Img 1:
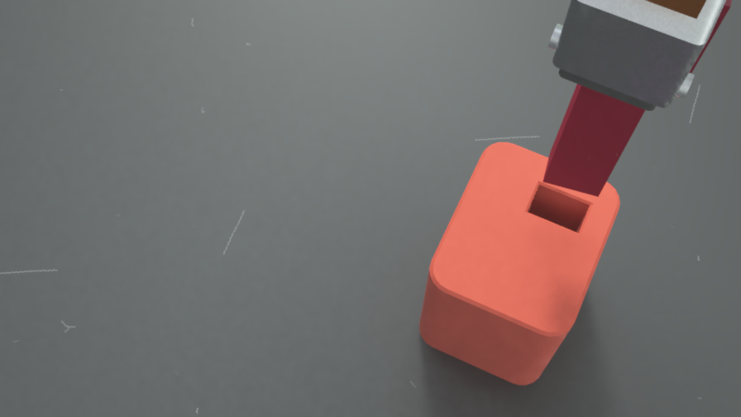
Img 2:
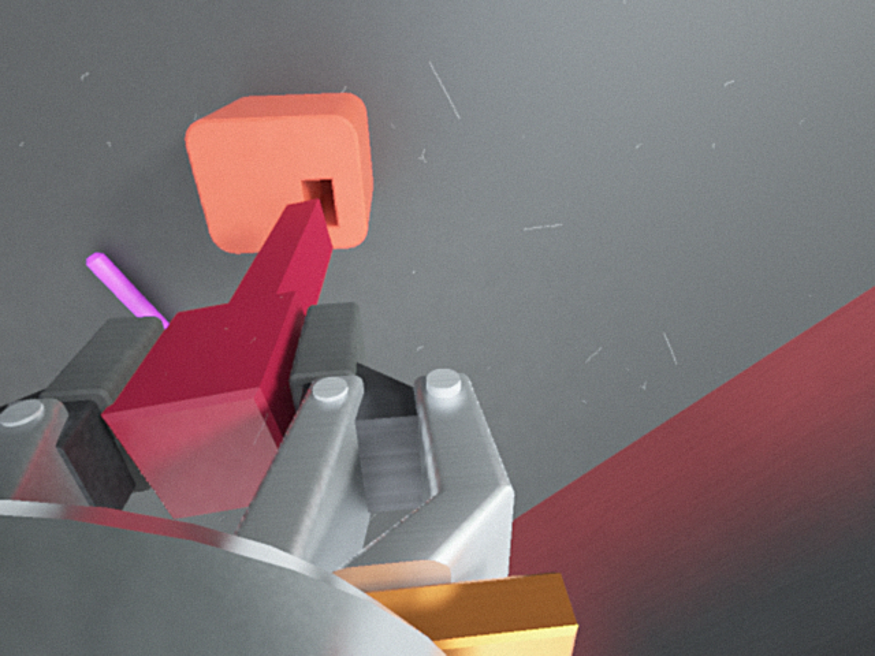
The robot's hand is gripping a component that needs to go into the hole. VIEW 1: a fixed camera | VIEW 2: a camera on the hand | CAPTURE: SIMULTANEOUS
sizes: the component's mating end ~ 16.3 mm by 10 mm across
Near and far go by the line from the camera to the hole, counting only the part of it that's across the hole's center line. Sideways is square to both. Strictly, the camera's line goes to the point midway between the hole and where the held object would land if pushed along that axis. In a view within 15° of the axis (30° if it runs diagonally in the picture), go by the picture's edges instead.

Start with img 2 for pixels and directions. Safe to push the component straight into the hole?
Not yet. Roll the component 8 degrees clockwise, as seen from its back end. Then push it straight in.

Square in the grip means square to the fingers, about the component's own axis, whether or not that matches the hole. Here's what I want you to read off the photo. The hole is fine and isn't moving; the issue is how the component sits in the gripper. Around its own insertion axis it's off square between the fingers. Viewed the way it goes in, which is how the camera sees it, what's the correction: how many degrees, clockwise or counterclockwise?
8 degrees clockwise

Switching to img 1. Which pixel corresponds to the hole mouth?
(559, 207)

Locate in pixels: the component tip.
(573, 176)

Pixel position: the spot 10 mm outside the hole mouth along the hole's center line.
(565, 193)

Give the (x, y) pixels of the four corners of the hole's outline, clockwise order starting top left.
(539, 183), (590, 204), (579, 232), (527, 211)

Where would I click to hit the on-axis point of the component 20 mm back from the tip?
(588, 143)

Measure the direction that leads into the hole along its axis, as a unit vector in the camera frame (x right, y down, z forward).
[-0.01, 0.43, 0.90]

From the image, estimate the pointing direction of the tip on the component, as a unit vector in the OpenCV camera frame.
[-0.01, 0.42, 0.91]

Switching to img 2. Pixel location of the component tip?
(311, 225)

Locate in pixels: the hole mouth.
(319, 204)

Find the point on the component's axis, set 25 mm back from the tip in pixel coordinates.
(297, 257)

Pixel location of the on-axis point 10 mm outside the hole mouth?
(315, 213)

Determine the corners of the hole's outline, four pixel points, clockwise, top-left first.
(300, 180), (331, 179), (337, 226), (308, 228)

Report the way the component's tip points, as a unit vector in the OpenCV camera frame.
[-0.06, -0.53, 0.85]

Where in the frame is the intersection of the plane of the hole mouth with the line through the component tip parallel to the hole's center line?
(319, 204)

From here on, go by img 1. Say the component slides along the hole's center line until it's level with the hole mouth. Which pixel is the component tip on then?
(559, 207)
